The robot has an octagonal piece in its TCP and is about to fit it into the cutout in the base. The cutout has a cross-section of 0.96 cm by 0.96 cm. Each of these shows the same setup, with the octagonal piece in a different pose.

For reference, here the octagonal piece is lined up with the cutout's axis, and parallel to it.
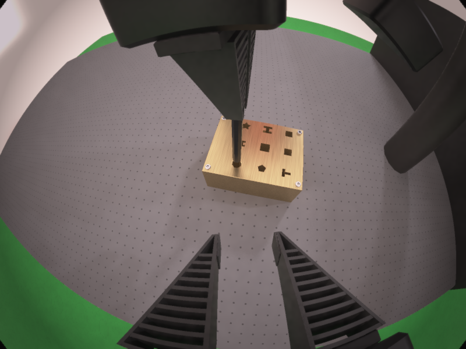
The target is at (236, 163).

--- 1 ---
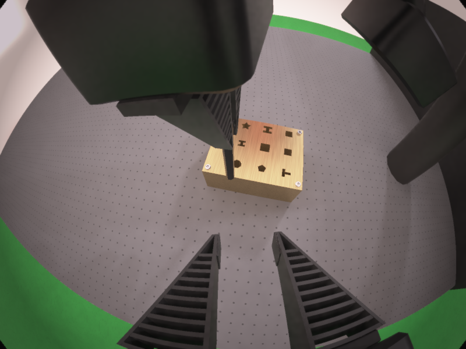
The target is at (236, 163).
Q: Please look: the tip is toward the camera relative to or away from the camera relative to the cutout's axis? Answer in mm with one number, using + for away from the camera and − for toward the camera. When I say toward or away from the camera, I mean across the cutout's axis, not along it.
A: -15.2
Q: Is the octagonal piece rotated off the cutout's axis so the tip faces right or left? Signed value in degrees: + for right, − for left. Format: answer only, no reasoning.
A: 0.5

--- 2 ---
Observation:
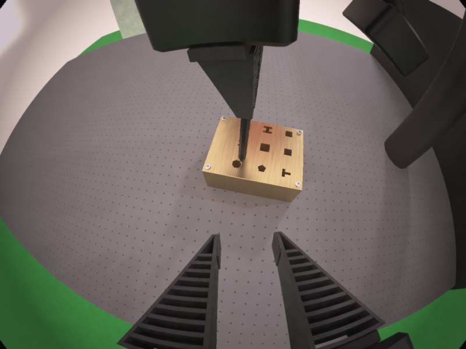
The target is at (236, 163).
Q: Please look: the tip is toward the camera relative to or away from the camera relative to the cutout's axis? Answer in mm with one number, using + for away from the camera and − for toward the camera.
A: 8.6
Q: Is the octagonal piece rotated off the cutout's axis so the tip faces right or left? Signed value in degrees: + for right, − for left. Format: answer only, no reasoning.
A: -1.4

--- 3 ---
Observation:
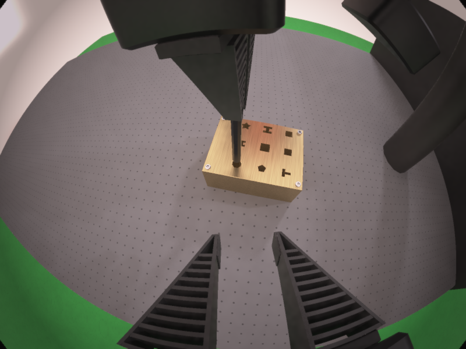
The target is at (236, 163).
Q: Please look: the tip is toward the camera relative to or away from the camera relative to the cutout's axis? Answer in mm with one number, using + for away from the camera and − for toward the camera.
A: 0.6
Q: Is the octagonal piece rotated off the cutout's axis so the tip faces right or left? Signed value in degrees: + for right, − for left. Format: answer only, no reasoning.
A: 0.5

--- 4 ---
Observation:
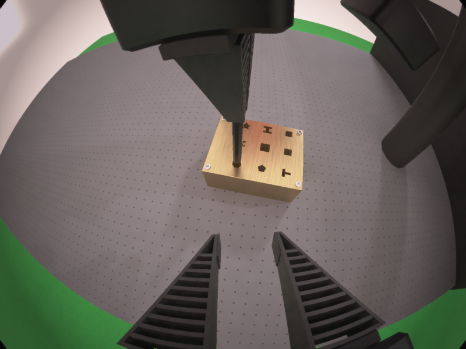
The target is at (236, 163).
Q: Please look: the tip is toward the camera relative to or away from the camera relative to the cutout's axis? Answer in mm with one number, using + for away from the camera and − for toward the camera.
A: -0.3
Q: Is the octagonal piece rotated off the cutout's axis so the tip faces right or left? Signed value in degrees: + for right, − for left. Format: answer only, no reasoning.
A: -0.2

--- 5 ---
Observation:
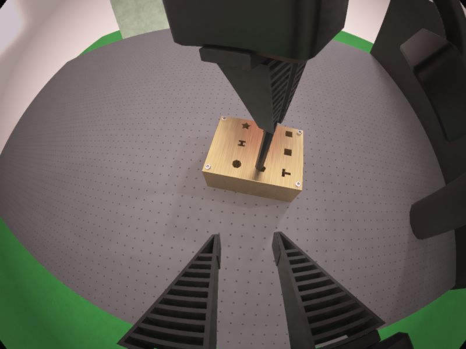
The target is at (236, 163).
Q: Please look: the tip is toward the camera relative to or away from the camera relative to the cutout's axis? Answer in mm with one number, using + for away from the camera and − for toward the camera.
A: -0.9
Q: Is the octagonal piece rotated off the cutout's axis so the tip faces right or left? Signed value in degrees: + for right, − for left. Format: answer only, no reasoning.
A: -1.6

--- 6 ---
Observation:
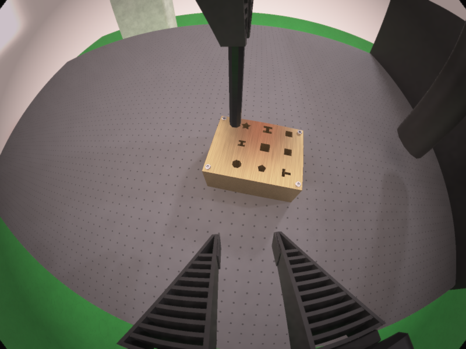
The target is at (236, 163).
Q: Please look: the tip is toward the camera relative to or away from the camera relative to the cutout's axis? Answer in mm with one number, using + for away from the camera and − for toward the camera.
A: -1.4
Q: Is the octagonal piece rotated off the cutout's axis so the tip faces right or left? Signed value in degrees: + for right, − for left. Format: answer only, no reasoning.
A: -0.8

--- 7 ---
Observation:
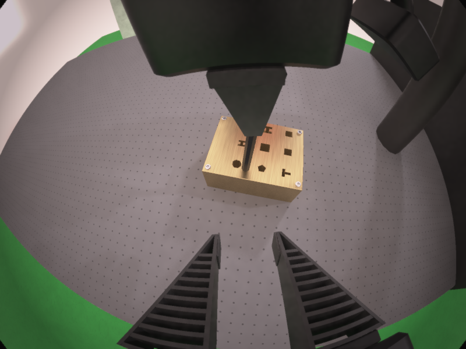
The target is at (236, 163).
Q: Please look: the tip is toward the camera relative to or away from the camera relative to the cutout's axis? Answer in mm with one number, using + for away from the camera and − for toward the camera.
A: -5.5
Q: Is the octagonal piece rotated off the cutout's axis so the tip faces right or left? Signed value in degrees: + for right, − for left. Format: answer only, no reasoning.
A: -2.3
